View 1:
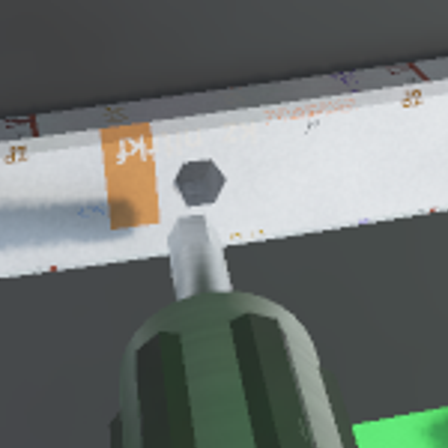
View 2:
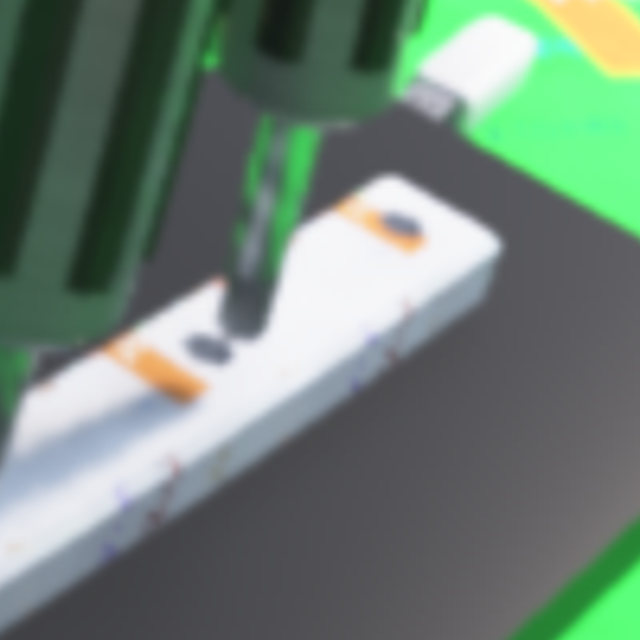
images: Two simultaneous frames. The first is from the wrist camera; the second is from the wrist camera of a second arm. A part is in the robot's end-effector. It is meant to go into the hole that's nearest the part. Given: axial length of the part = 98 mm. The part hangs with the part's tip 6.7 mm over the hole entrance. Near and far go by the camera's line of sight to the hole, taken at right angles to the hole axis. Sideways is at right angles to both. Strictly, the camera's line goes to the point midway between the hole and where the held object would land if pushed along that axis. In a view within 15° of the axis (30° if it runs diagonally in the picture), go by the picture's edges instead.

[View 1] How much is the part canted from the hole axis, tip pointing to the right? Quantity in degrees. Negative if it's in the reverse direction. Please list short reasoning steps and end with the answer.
Tip at [192, 234]
30 mm back along its center line: [212, 343]
If it were straight, that would be at [237, 340]
The difference has a component of 23.3 px to the left
At about 8.54 px/mm, that's 23.3 / 8.54 = 2.7 mm
Its tail end leans asin(2.7 / 30) = 5° that way, so its tip points to the right
Answer: 5
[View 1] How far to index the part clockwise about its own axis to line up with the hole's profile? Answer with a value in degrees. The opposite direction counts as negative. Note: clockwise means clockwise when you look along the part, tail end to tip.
0
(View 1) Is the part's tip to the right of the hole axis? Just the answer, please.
no
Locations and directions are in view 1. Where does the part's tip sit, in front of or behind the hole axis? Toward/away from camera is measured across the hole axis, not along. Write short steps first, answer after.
View 1: tip at [192, 234], hole at [198, 183]
View 2: tip at [240, 329], hole at [208, 349]
Let g be the gap along the axis, d the offset away from view 1's camera, and s the offset to the right in view 1
s ≈ -3.6 mm
In view 1 it looks 6.0 mm out along the axis: 0.43 g + 0.9 d + 0.02 s = 6.0
In view 2 it looks 3.5 mm out along the axis: 0.84 g - 0.08 d + 0.53 s = 3.5
Solving: g = 6.8 mm, d = 3.5 mm
Answer: behind
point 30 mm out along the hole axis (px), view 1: [243, 279]
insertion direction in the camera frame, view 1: [-0.14, -0.27, 0.95]
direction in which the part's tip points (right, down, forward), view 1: [-0.04, -0.27, 0.96]
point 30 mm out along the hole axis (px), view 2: [271, 144]
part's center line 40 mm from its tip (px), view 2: [308, 52]
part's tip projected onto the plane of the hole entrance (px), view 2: [225, 373]
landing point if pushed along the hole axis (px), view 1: [184, 214]
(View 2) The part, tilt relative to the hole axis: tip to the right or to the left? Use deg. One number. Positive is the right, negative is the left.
3
